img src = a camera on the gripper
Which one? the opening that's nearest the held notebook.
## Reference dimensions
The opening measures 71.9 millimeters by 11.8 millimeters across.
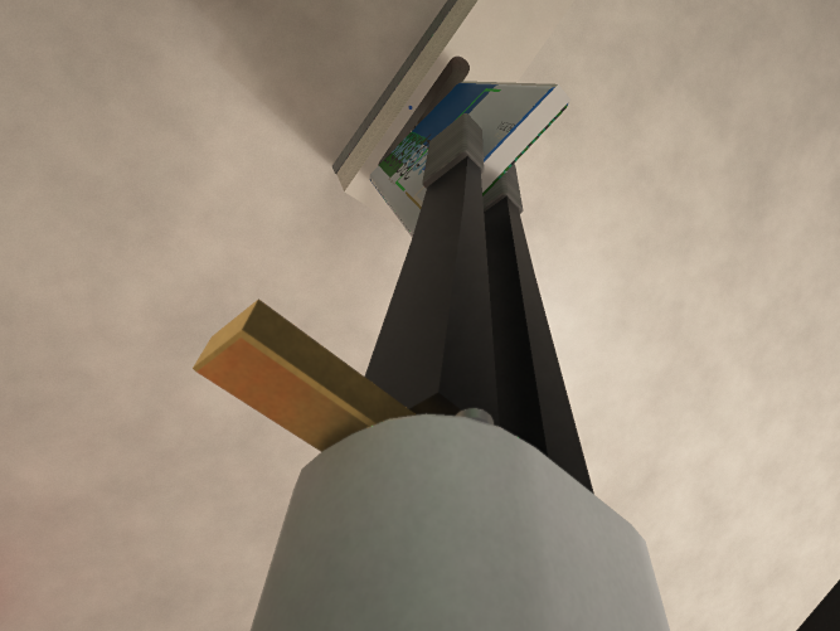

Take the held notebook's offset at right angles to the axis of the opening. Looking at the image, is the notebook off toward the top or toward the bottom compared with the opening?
It's off toward the bottom of the image.
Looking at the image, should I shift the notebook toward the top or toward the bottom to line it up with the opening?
Shift it toward the top of the image.
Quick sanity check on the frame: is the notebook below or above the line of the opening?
Below
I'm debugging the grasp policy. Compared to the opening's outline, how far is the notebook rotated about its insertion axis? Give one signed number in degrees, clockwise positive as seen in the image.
9.3°
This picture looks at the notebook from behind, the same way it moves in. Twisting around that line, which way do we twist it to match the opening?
Counterclockwise.
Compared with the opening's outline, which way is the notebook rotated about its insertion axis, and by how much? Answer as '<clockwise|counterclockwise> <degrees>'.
clockwise 9.3
